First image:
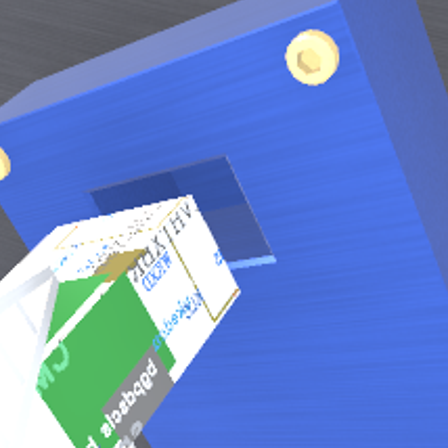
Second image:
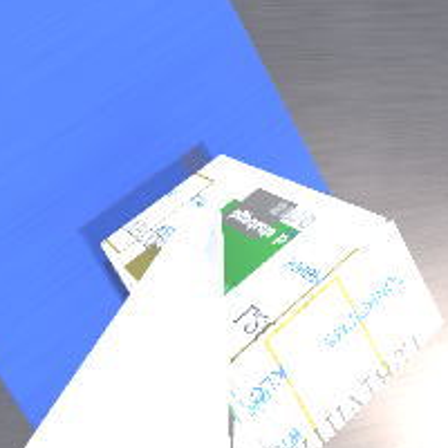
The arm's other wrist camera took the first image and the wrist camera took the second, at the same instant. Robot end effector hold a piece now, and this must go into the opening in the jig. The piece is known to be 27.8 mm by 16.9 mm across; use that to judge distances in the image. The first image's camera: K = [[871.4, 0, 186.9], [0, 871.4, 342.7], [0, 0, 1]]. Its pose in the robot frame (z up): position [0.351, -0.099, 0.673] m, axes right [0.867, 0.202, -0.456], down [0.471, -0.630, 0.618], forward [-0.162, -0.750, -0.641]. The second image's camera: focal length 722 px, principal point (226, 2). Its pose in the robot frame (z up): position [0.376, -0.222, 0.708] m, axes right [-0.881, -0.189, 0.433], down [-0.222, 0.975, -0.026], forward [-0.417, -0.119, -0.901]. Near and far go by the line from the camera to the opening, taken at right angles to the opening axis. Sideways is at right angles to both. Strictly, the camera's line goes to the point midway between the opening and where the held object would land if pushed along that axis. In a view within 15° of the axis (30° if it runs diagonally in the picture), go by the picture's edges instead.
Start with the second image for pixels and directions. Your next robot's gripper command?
It's lined up and straight, so push it straight in.

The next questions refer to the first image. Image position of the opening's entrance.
(175, 225)

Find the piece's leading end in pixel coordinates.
(145, 258)

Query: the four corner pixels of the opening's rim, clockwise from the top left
(86, 194), (223, 159), (270, 258), (135, 280)

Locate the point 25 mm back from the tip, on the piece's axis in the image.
(56, 360)

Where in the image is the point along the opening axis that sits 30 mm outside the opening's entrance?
(75, 339)

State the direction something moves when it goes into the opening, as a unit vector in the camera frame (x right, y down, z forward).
[0.46, -0.62, 0.64]

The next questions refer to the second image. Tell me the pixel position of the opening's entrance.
(164, 221)

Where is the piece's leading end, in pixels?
(184, 233)

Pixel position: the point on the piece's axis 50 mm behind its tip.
(334, 337)

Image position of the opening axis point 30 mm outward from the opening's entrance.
(230, 267)

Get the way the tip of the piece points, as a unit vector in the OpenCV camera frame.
[-0.43, 0.03, 0.90]

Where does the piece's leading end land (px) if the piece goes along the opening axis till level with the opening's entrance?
(165, 221)

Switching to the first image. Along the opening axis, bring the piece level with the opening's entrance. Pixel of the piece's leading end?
(174, 225)

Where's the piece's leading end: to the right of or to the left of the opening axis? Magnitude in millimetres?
0 mm
